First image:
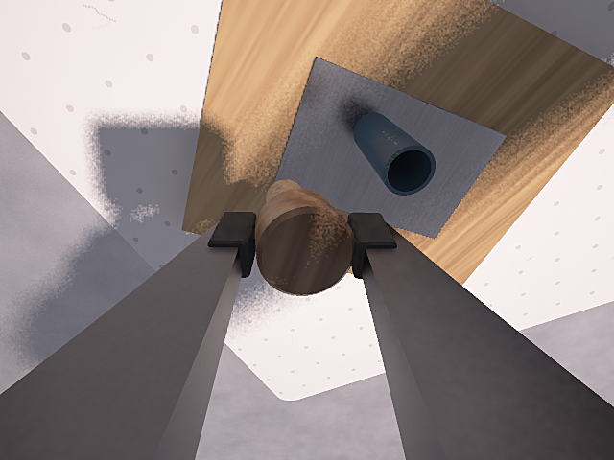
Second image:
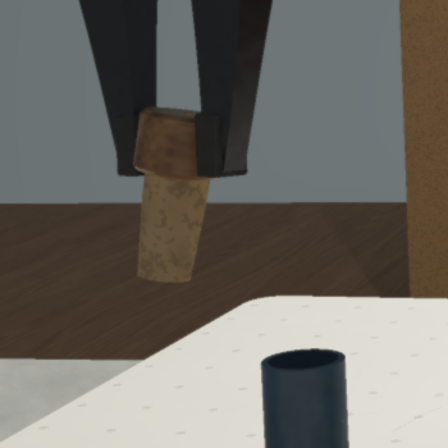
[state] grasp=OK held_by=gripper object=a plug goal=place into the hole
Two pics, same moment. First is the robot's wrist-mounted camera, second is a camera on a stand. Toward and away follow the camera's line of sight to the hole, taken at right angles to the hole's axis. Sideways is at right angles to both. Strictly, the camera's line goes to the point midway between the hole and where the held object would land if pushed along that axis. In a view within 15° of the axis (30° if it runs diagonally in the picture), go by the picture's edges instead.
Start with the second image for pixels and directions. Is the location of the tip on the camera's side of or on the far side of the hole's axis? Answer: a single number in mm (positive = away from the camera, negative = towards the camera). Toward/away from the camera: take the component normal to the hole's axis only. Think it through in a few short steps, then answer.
The second image: tip at (163, 276), hole at (303, 359)
The first image: tip at (285, 198), hole at (409, 171)
Let g be the gap along the axis, d the offset away from the second image's camera, and s the offset to the right in the second image
s ≈ -29.3 mm
In the second image it looks 21.4 mm out along the axis: 0.97 g + 0.26 d + 0.01 s = 21.4
In the first image it looks -19.2 mm out along the axis: 0.5 g - 0.87 d - 0.04 s = -19.2
Solving: g = 13.9 mm, d = 31.4 mm
Answer: 31.4
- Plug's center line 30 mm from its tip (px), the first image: (301, 238)
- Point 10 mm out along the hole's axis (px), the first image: (420, 182)
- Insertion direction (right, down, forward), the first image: [-0.04, -0.55, 0.84]
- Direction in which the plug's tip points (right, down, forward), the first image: [-0.15, -0.42, 0.90]
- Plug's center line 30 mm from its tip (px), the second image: (181, 149)
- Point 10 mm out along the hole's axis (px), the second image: (301, 314)
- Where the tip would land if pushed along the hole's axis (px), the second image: (167, 335)
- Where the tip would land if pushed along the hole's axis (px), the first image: (284, 181)

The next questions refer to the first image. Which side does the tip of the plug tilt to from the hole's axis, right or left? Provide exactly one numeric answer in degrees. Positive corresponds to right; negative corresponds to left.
-9

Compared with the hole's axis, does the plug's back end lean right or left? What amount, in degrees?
Right, 9°
